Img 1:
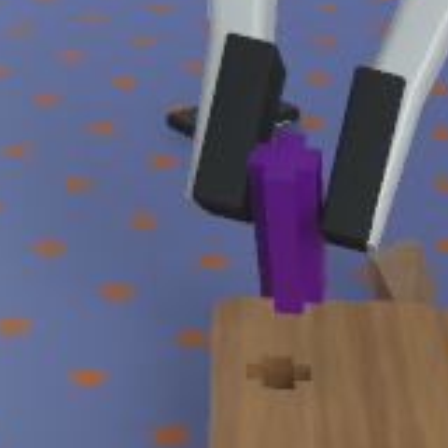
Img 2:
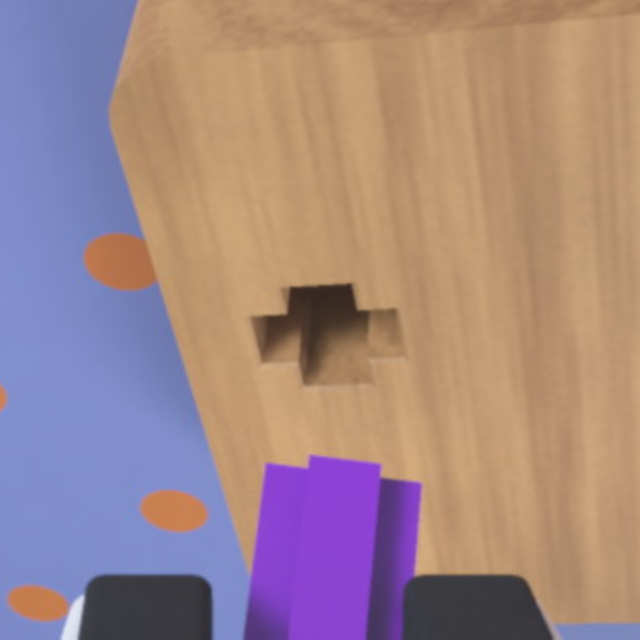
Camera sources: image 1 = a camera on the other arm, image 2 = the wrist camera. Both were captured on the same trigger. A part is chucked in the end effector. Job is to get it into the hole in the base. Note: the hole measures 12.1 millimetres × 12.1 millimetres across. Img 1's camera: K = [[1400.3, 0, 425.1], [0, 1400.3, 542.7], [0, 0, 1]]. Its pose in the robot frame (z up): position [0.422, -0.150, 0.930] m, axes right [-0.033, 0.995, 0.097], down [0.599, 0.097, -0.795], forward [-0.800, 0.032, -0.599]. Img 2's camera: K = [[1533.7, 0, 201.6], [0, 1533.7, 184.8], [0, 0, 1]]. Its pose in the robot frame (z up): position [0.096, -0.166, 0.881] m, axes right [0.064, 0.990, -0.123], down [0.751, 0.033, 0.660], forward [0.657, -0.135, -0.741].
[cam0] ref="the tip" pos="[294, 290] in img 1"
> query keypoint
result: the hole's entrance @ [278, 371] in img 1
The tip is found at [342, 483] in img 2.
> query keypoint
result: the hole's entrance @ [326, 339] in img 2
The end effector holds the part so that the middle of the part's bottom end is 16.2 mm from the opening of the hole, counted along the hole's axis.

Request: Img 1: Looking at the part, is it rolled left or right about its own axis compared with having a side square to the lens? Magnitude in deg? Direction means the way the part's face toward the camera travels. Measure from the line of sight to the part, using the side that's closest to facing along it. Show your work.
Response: Across its tip, its midline runs from [263, 287] to [324, 294]
Square to the camera, that would run from [263, 292] to [325, 289]
So it's rolled about 13° left
Answer: left, 13°
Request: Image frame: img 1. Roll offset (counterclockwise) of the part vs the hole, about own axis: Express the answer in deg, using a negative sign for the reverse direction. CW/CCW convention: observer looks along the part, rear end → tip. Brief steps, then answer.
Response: Across its tip, its midline runs from [263, 287] to [324, 294]
Matched to the hole, that would run from [263, 292] to [325, 289]
So it's rolled about 12° clockwise
Answer: -12
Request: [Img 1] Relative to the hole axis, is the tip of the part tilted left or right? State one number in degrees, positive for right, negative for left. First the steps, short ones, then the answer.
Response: Tip at [294, 290]
30 mm back along its center line: [285, 166]
If it were straight, that would be at [301, 133]
The difference has a component of 14.7 px left
At about 5.95 px/mm, that's 14.7 / 5.95 = 2.5 mm
Its rear end leans asin(2.5 / 30) = 5° that way, so its tip points right
Answer: 5
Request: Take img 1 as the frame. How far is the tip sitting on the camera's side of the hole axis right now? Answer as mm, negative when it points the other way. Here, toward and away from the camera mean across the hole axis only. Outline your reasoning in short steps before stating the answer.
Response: Img 1: tip at [294, 290], hole at [278, 371]
Img 2: tip at [342, 483], hole at [326, 339]
Let g be the gap along the axis, d the offset away from img 1's camera, and s the offset to the right in img 1
s ≈ 2.3 mm
In img 1 it looks 14.8 mm out along the axis: 0.86 g + 0.5 d = 14.8
In img 2 it looks 10.4 mm out along the axis: 0.73 g - 0.67 d - 0.11 s = 10.4
Solving: g = 16.2 mm, d = 1.7 mm
Answer: -1.7
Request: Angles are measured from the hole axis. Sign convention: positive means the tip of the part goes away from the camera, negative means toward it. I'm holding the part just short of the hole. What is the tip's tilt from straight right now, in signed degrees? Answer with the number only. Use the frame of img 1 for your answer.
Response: 20
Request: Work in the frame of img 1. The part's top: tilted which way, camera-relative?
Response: Toward the camera.
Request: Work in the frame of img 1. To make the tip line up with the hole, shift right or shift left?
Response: left
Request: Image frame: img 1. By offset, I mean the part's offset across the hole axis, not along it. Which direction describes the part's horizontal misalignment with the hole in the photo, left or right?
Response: Right
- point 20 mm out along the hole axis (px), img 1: [282, 275]
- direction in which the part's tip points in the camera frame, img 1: [-0.03, 0.54, 0.84]
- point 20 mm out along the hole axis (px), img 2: [309, 539]
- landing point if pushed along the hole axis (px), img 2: [353, 324]
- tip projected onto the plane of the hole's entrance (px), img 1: [291, 367]
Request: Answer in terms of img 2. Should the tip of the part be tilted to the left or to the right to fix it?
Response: The tip should be tilted to the left.
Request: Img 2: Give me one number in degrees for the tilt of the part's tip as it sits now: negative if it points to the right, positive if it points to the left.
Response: -2°
